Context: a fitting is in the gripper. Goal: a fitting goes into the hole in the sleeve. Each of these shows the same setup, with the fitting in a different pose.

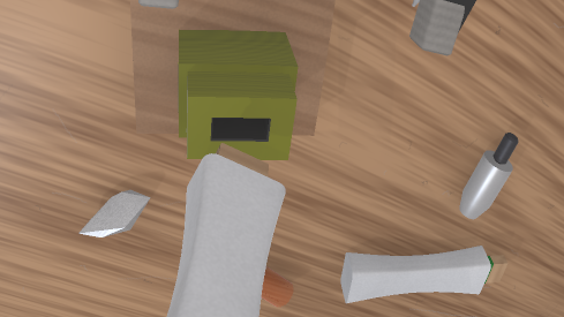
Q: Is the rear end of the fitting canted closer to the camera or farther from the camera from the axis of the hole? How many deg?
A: closer, 3°

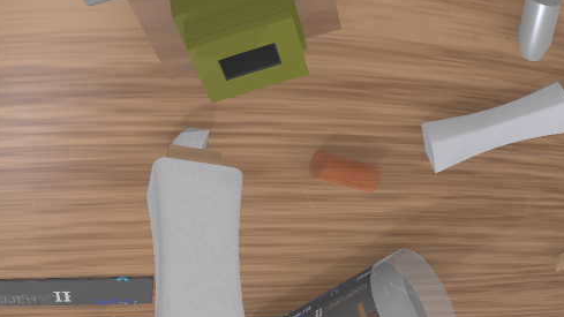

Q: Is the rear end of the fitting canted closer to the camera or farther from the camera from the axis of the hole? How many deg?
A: closer, 10°

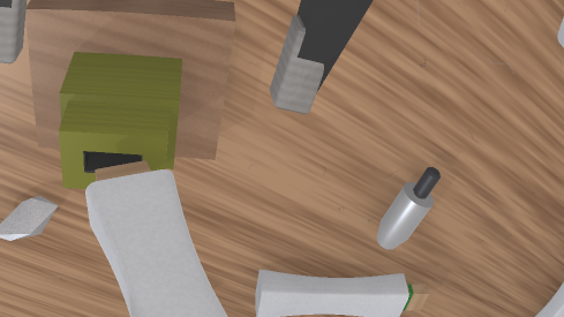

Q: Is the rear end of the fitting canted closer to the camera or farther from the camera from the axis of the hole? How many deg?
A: closer, 11°

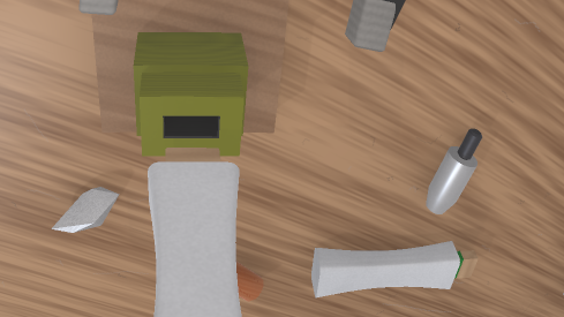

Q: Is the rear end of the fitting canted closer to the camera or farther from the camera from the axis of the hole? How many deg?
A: 0°

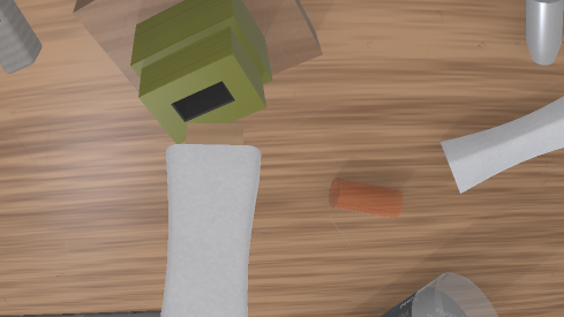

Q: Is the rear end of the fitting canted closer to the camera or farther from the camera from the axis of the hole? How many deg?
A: farther, 2°

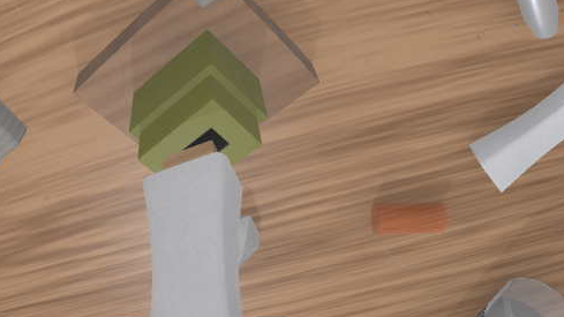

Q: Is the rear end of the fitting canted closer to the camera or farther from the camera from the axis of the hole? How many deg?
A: 0°

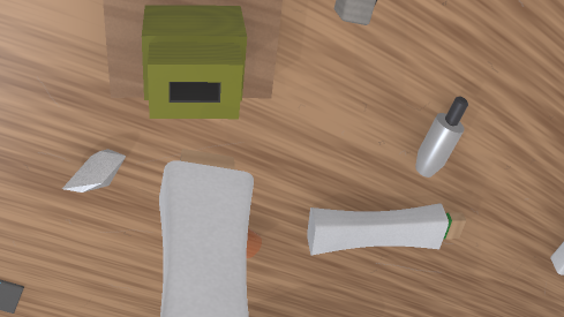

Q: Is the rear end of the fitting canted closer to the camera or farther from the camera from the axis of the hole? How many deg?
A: closer, 5°

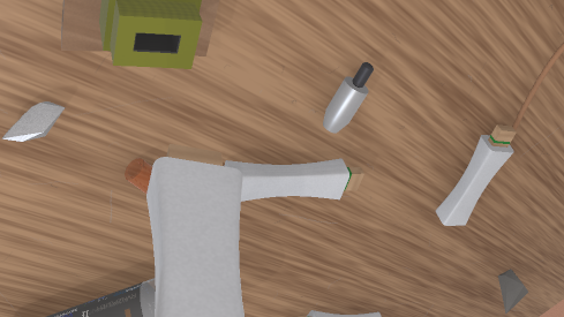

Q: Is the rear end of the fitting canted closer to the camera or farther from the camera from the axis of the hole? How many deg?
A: closer, 8°
